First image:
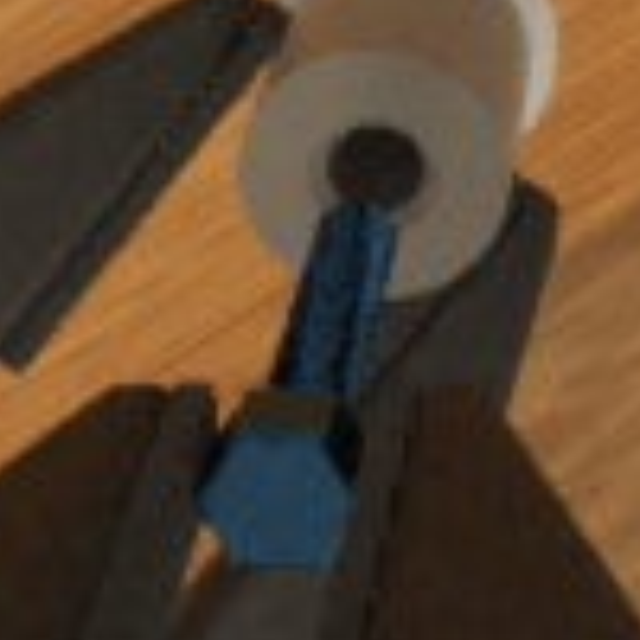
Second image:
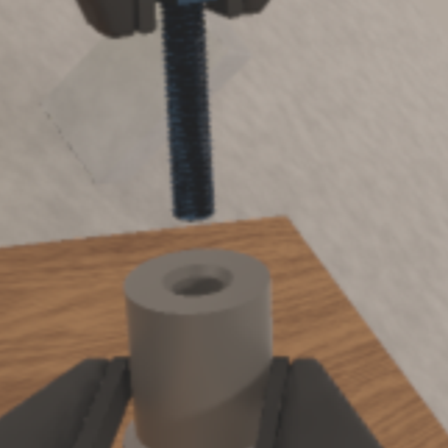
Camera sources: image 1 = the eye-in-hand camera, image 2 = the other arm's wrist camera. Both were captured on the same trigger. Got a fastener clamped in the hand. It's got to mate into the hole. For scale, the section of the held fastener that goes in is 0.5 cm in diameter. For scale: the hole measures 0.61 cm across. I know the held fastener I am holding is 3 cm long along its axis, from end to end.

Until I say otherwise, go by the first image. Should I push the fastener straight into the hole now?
Yes. It's lined up and straight, so slide it straight in.
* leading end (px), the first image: (356, 235)
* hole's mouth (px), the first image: (373, 176)
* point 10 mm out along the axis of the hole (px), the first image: (352, 248)
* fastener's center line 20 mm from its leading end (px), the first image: (307, 404)
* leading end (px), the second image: (193, 213)
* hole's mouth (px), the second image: (197, 279)
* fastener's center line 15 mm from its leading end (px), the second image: (186, 87)
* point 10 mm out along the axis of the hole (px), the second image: (193, 199)
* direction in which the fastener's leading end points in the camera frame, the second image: [0.00, 0.94, 0.33]
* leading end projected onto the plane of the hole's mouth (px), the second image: (197, 279)
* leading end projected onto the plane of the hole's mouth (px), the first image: (373, 176)
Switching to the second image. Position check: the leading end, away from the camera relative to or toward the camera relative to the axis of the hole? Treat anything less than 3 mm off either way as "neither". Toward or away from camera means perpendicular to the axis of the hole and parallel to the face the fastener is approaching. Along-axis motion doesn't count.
neither
